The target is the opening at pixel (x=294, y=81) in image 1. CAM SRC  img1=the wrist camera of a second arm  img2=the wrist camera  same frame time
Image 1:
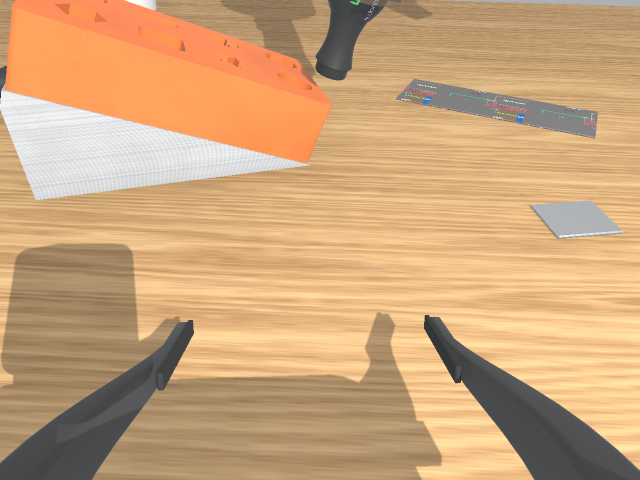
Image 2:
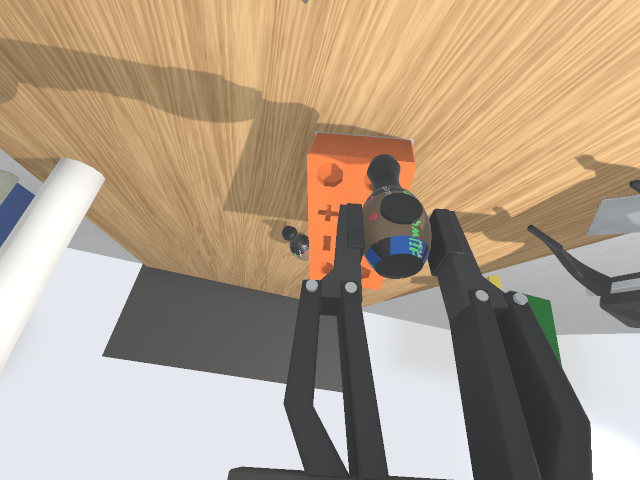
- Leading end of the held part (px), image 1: (330, 72)
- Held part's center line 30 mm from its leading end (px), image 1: (347, 19)
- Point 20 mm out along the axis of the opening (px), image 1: (308, 46)
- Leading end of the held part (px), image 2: (382, 165)
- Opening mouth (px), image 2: (377, 180)
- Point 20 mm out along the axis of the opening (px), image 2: (377, 195)
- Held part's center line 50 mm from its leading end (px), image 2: (391, 221)
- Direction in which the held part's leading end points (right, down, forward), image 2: [0.05, -0.78, 0.62]
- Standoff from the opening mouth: 10.6 mm
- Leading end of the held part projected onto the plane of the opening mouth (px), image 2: (382, 157)
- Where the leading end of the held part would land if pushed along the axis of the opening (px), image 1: (323, 90)
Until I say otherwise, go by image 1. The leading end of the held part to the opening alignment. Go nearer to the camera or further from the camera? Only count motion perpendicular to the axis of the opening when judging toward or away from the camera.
Nearer
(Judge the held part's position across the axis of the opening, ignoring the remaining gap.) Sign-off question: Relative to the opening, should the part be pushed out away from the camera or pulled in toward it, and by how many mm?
In toward the camera, 6.1 mm
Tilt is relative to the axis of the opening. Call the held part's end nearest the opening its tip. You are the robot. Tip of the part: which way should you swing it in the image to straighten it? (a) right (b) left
b
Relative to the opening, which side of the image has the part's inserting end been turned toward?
Right
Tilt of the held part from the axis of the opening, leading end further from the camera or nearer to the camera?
Further
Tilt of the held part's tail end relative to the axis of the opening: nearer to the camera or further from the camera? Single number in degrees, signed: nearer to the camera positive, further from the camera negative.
9.0
